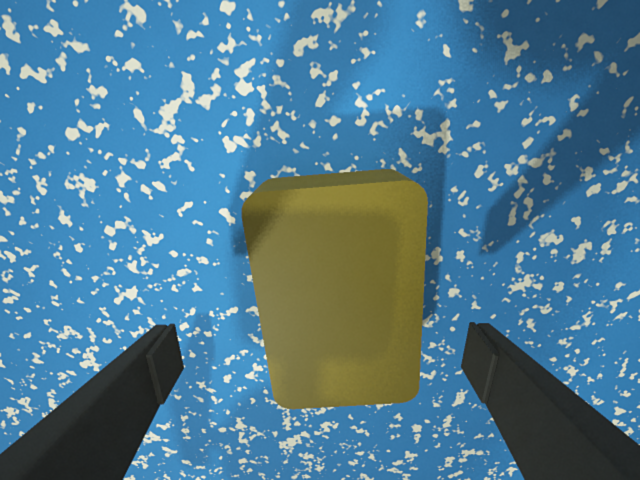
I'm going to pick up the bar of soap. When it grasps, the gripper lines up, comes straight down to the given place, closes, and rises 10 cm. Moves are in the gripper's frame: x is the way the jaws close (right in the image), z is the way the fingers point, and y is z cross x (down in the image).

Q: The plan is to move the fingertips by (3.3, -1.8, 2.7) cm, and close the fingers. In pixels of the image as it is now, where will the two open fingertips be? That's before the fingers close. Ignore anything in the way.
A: (290, 258) and (528, 256)

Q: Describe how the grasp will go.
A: A finger hits the bar of soap on the way in.

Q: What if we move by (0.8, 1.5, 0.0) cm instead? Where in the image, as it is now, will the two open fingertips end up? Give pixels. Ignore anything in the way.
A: (211, 383) and (480, 382)
